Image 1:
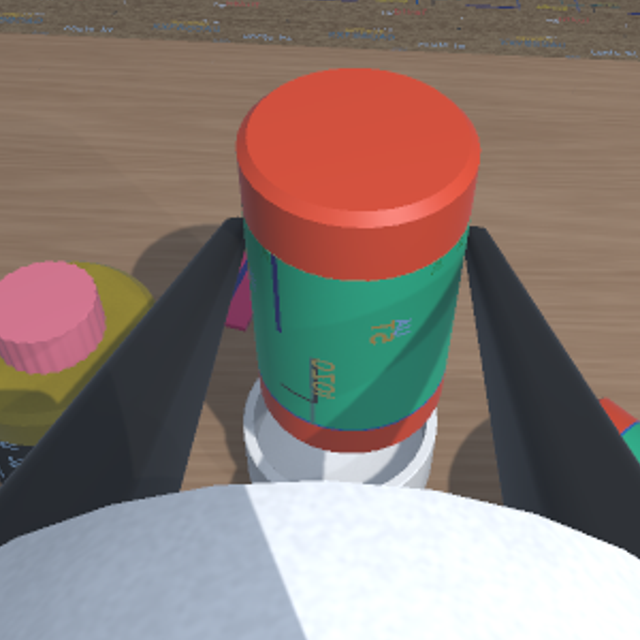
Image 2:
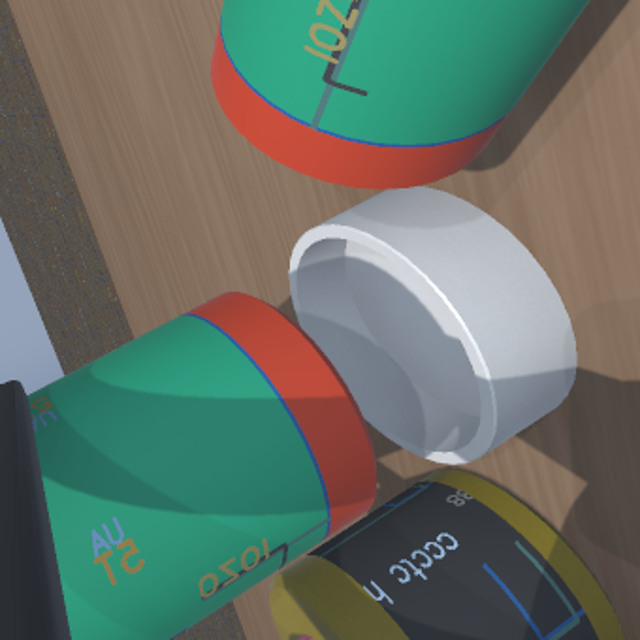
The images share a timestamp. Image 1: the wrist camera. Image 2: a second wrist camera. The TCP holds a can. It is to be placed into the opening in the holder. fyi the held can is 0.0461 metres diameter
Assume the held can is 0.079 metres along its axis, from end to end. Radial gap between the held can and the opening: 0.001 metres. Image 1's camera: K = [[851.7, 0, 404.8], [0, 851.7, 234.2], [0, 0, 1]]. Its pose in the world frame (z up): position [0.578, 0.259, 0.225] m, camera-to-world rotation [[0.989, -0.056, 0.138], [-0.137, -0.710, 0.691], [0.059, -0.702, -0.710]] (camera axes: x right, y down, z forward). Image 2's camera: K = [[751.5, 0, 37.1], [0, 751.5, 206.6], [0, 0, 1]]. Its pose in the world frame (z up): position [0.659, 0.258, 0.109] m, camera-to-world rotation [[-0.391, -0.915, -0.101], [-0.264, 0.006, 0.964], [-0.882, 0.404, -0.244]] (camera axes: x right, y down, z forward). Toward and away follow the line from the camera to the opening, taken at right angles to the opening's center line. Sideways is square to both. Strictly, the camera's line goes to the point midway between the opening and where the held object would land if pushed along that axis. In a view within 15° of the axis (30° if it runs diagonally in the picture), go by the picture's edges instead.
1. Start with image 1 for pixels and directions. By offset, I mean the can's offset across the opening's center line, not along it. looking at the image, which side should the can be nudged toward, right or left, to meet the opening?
left

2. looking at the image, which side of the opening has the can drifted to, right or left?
right
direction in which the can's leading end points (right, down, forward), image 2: [0.88, -0.40, 0.25]
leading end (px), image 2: (291, 395)
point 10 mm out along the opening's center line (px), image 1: (341, 394)
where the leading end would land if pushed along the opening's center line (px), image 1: (350, 429)
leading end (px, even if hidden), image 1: (352, 376)
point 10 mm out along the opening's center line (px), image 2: (339, 365)
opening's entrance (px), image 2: (377, 343)
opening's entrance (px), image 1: (340, 414)
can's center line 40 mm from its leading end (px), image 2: (112, 499)

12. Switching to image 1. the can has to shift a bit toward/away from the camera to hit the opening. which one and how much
away, 4.8 mm

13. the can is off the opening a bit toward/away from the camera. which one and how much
toward, 4.8 mm
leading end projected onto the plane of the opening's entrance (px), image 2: (390, 337)
